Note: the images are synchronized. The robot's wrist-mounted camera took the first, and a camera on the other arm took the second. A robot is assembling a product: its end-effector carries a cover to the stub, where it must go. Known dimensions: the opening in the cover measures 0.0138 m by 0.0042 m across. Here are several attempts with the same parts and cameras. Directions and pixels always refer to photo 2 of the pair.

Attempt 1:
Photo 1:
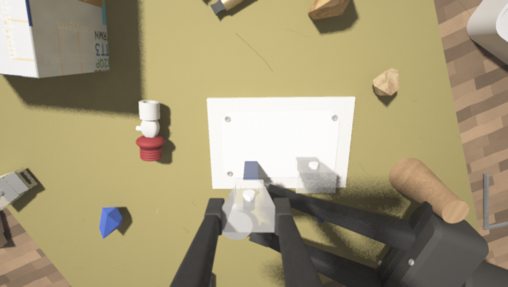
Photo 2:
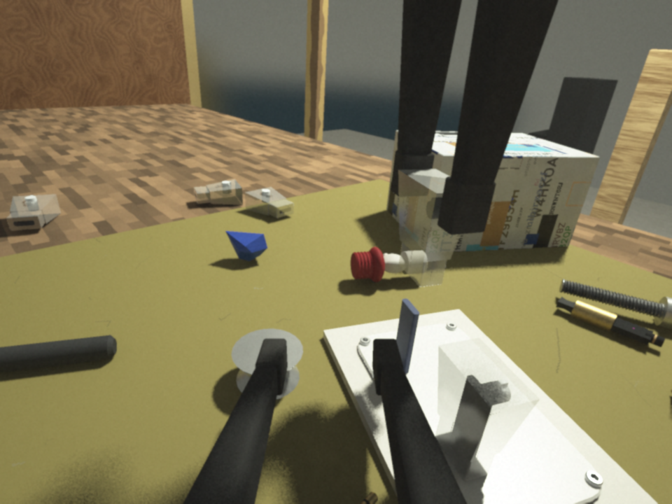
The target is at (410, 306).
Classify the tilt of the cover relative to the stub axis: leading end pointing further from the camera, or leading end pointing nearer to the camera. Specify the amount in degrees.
0 degrees
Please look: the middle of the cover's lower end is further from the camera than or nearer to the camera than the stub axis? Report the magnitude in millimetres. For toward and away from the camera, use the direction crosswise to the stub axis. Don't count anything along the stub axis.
1.7 mm further
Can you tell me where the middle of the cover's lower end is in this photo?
(419, 274)

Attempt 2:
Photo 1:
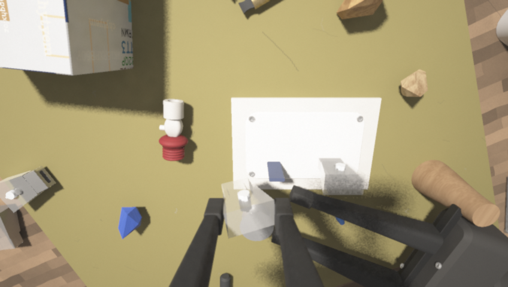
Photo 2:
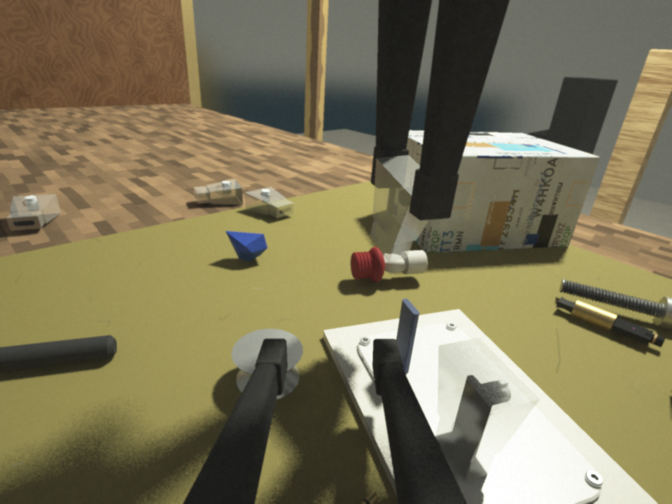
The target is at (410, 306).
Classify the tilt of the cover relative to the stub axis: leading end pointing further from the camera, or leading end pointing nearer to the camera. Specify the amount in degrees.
14 degrees further
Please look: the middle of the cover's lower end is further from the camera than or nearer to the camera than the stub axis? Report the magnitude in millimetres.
28.6 mm further
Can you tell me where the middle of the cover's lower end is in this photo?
(387, 247)

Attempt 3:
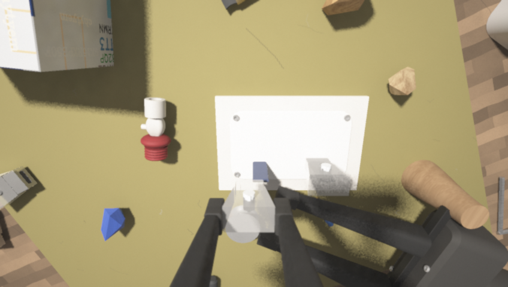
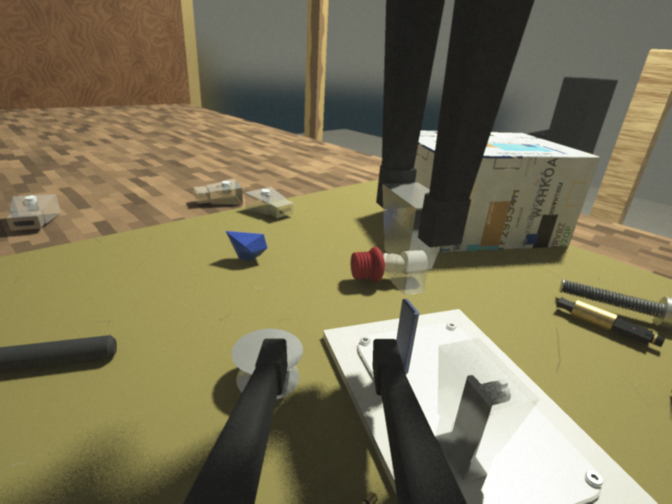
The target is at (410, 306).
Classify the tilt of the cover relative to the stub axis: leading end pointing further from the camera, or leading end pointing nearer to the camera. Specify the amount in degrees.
0 degrees
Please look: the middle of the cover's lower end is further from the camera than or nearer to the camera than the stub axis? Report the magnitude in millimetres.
6.8 mm further
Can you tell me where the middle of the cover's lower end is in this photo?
(403, 282)

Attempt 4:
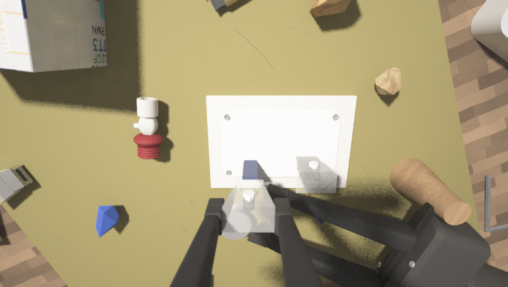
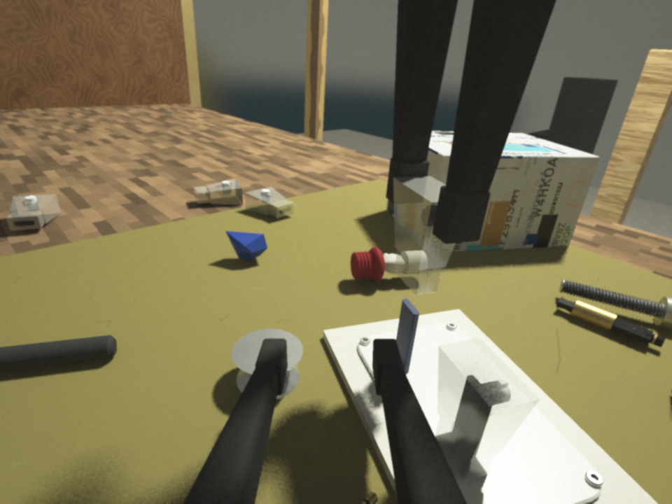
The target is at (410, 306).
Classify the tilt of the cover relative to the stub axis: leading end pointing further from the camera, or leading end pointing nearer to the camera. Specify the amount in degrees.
0 degrees
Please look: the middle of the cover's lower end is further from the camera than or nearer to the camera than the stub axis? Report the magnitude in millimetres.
0.0 mm
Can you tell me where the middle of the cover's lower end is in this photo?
(414, 281)

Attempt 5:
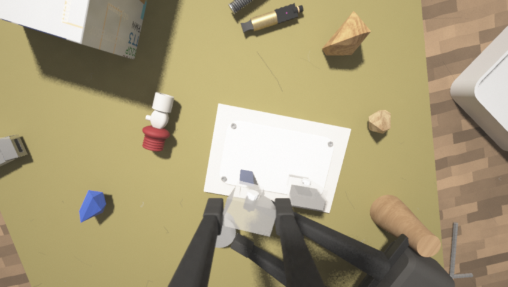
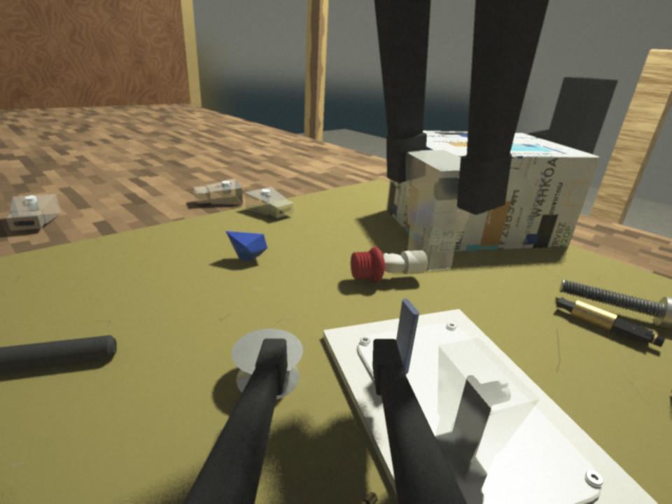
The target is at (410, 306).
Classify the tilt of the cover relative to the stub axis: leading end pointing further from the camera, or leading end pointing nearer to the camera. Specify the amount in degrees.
1 degree further
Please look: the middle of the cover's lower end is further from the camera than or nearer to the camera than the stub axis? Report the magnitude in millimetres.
1.3 mm further
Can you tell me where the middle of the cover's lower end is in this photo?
(428, 258)
